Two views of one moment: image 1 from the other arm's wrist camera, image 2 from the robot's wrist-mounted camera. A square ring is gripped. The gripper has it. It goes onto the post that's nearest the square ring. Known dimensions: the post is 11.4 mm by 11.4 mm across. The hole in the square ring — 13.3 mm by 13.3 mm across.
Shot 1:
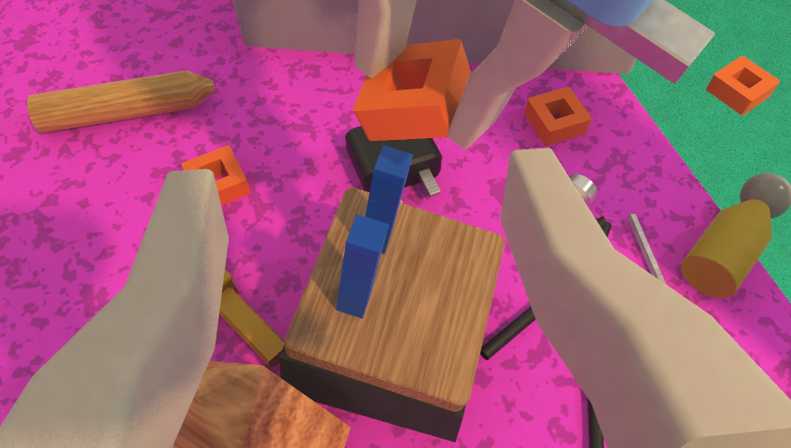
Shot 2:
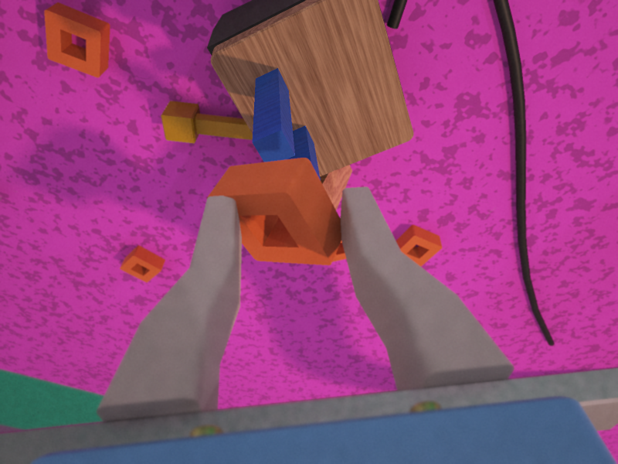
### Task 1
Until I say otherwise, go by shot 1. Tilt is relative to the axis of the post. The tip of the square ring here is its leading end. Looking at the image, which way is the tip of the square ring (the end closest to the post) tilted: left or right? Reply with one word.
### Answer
right
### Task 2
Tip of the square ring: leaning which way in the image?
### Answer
Right
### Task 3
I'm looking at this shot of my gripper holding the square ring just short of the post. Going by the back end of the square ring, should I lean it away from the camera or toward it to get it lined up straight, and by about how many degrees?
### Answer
Toward the camera, 3°
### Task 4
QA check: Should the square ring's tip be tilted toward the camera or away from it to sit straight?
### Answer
The tip should be tilted 3° away from the camera.
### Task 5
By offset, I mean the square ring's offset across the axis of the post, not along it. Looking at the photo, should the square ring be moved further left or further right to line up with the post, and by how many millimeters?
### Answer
Further left, 4.3 mm
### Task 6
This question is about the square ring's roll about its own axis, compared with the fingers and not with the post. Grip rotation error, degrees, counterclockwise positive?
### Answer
+28°
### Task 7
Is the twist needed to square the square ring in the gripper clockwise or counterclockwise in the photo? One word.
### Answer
clockwise
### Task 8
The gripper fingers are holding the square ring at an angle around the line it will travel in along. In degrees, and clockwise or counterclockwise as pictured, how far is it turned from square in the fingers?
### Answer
28 degrees, counterclockwise
